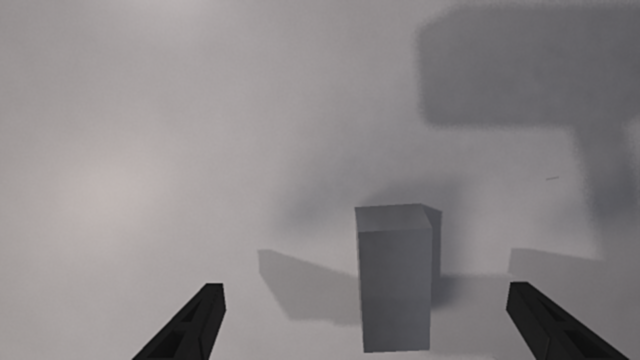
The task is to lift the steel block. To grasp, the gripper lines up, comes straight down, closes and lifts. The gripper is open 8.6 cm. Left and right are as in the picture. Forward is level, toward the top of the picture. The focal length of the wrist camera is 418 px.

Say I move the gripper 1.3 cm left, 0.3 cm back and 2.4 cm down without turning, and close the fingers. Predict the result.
It's held firmly, and lifts cleanly.

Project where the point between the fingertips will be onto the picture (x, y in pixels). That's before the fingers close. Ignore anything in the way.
[322, 261]

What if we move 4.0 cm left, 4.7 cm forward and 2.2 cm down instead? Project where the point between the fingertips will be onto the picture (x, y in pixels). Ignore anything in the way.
[239, 128]

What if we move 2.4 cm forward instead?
[368, 226]

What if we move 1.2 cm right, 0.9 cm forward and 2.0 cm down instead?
[395, 238]
